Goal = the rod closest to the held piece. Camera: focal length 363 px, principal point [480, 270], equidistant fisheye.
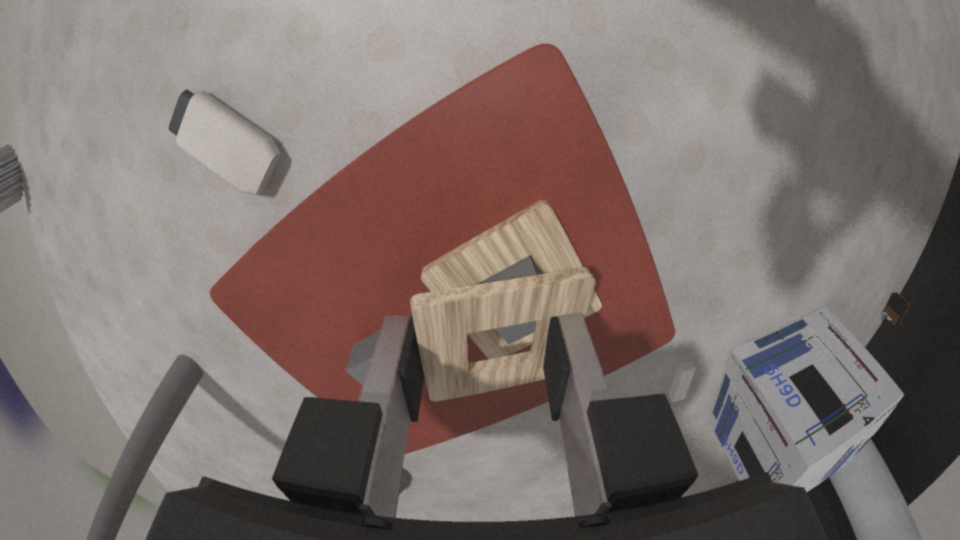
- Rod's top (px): [521, 311]
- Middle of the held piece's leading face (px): [500, 337]
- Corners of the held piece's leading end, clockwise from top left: [409, 294], [590, 265], [560, 363], [428, 390]
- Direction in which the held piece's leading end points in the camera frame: [-0.23, -0.66, 0.72]
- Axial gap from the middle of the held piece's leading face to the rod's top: 10.4 mm
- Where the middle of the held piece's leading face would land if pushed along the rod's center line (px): [497, 316]
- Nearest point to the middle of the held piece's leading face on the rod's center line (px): [525, 331]
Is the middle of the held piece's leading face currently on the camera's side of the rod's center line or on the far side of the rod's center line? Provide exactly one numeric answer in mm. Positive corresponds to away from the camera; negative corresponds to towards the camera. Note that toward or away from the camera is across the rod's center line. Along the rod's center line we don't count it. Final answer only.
+0.3
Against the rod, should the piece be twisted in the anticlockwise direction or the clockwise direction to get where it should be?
anticlockwise
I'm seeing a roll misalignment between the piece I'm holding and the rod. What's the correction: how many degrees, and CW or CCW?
30° CCW
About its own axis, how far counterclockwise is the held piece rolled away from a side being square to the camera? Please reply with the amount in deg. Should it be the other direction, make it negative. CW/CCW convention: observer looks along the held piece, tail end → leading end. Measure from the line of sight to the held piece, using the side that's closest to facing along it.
-14
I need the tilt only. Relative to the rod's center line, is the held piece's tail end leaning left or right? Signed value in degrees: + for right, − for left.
+8
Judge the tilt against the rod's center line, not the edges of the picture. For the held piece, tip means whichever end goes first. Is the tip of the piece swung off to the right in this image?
No.
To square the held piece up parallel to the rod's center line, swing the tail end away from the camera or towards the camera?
Towards
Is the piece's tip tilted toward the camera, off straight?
Yes.
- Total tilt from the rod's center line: 16°
